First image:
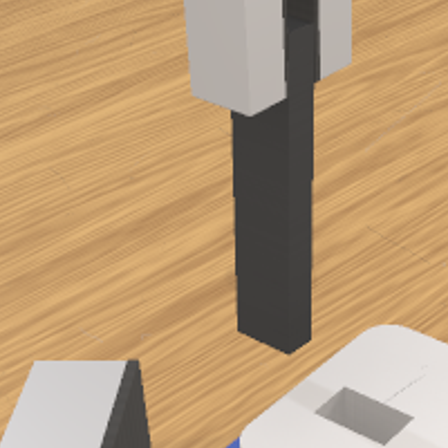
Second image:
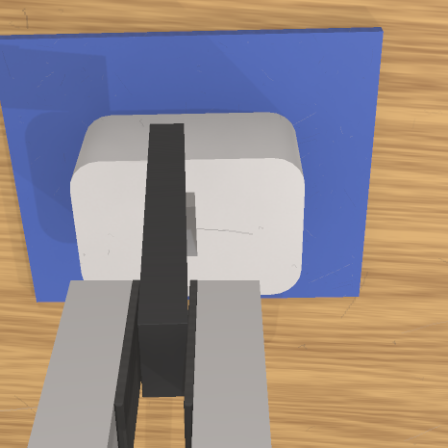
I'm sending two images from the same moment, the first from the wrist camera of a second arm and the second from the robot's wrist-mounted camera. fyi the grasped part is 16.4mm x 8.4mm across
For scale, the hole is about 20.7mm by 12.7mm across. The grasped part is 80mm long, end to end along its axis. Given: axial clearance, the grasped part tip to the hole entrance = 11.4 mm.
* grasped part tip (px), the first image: x=274, y=336
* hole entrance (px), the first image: x=363, y=415
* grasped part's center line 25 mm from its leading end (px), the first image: x=273, y=247
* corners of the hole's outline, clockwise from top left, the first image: x=313, y=412, x=344, y=386, x=414, y=417, x=384, y=445
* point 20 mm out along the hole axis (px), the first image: x=364, y=347
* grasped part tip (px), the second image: x=168, y=154
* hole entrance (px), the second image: x=173, y=225
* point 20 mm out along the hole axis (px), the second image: x=170, y=264
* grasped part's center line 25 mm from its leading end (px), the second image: x=167, y=203
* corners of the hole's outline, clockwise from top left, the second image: x=148, y=193, x=194, y=192, x=197, y=256, x=153, y=256
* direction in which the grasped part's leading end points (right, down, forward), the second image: [-0.04, -0.57, 0.82]
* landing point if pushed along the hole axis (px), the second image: x=170, y=134
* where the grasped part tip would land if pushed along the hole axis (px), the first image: x=275, y=373
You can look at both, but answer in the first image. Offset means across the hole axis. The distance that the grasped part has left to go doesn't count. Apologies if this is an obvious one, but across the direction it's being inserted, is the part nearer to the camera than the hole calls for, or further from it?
further
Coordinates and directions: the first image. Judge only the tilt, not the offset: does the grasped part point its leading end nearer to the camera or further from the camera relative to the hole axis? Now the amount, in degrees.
1.7° nearer
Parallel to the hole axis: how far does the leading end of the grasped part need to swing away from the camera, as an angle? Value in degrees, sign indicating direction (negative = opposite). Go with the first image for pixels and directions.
+1.7
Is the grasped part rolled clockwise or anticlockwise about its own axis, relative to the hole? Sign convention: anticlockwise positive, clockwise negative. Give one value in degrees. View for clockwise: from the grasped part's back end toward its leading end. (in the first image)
-1.2
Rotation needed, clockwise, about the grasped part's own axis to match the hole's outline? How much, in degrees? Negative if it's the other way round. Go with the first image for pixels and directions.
-1.2
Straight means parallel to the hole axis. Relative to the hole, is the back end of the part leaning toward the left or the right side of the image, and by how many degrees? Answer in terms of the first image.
Toward the right side, 1.7 degrees
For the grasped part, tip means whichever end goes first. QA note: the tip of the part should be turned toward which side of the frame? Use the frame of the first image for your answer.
Right
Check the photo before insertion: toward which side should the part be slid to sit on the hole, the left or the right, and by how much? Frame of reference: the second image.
The right, 3.3 mm
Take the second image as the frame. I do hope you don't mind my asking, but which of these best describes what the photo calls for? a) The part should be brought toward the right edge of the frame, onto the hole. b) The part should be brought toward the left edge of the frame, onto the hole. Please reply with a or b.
a
